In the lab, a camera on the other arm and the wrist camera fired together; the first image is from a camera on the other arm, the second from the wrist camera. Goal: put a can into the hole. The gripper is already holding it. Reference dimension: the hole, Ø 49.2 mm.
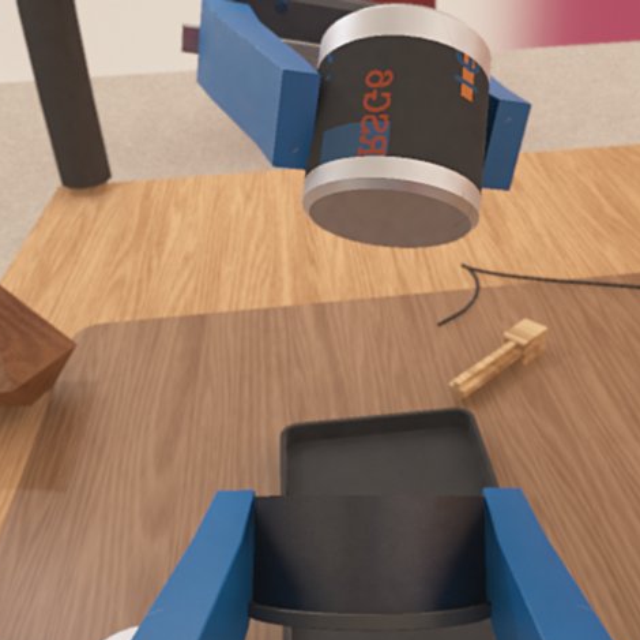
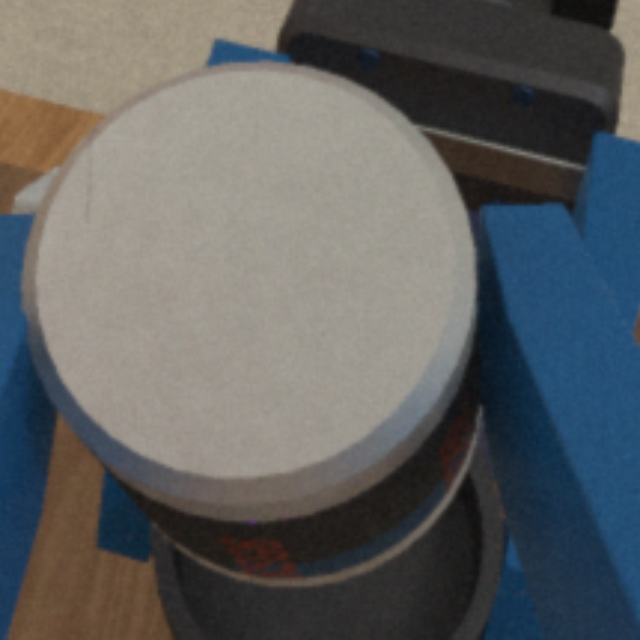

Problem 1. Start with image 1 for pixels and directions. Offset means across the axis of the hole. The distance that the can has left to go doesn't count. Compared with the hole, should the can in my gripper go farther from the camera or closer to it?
It should go farther from the camera.

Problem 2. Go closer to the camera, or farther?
Farther.

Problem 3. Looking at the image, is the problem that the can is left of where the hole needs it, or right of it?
It's right of it.

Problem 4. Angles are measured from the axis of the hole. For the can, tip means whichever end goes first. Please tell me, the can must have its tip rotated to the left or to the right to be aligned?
To the right.
